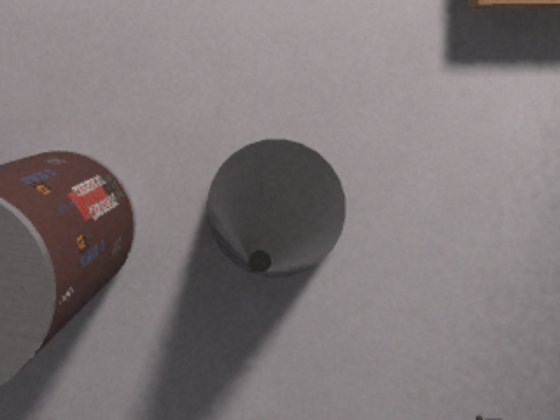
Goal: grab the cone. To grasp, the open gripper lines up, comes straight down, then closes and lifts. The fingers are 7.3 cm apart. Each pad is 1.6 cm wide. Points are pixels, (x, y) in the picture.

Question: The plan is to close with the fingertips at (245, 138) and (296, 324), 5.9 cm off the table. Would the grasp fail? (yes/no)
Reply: no
